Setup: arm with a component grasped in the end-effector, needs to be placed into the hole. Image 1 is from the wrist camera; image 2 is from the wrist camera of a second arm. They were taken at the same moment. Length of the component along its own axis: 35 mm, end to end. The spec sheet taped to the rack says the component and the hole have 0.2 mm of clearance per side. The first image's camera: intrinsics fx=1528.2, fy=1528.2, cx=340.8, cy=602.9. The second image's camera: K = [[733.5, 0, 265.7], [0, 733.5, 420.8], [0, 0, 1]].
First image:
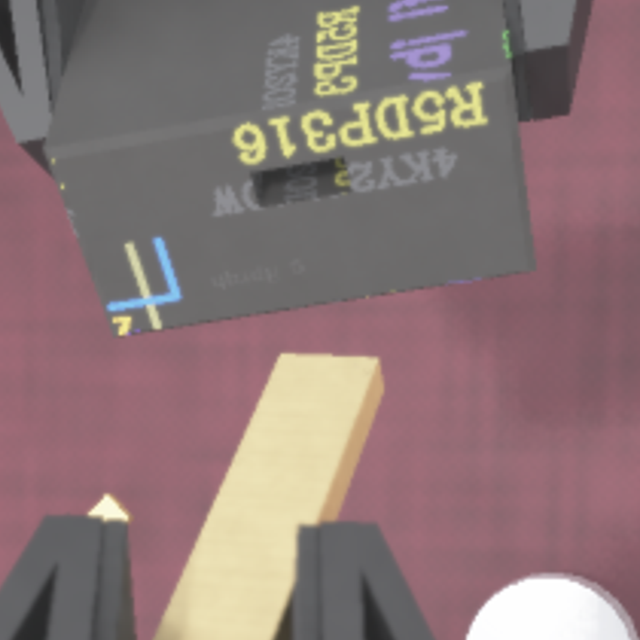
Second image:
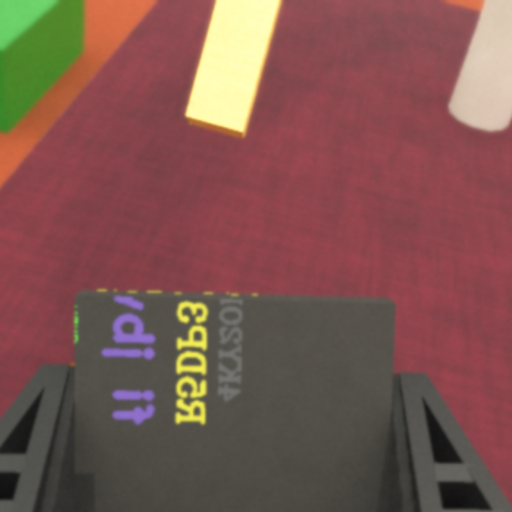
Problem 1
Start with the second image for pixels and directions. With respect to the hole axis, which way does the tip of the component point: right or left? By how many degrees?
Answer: 15 degrees left

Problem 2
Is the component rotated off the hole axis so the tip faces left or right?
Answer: left

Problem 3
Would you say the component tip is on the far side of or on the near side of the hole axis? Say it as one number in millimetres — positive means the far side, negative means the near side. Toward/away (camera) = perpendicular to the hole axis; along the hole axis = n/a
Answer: +2.9

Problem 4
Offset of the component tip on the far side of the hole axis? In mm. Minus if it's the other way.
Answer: +2.9
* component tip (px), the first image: (332, 371)
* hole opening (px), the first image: (301, 182)
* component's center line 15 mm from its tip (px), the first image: (272, 518)
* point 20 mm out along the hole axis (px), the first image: (292, 332)
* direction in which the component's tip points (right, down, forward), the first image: [0.26, -0.73, 0.63]
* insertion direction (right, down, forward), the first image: [0.01, -0.72, 0.69]
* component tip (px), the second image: (215, 127)
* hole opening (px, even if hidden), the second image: (229, 297)
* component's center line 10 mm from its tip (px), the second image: (236, 48)
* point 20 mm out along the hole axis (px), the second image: (232, 133)
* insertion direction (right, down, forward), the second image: [-0.02, 1.00, 0.08]
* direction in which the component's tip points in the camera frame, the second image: [-0.27, 0.96, 0.07]
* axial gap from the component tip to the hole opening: 21.5 mm
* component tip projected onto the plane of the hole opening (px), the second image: (212, 299)
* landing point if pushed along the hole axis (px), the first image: (336, 207)
